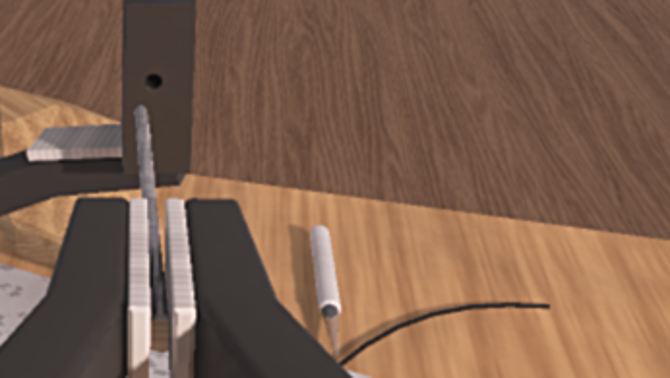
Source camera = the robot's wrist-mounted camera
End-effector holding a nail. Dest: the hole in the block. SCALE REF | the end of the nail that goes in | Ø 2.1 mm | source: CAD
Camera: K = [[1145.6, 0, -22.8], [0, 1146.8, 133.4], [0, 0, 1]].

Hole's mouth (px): (153, 82)
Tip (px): (140, 105)
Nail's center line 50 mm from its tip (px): (153, 247)
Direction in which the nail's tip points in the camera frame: [0.09, -0.40, 0.91]
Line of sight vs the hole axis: 23 deg
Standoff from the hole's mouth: 10.2 mm
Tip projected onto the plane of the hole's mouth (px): (139, 81)
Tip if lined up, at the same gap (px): (155, 105)
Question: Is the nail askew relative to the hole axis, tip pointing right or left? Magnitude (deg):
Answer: Left, 1 deg
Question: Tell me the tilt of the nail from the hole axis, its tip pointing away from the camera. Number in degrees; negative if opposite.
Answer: 2
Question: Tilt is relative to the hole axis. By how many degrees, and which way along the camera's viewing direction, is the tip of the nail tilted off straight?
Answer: 2° away from the camera
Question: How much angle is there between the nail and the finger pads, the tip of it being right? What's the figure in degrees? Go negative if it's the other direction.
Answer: -2
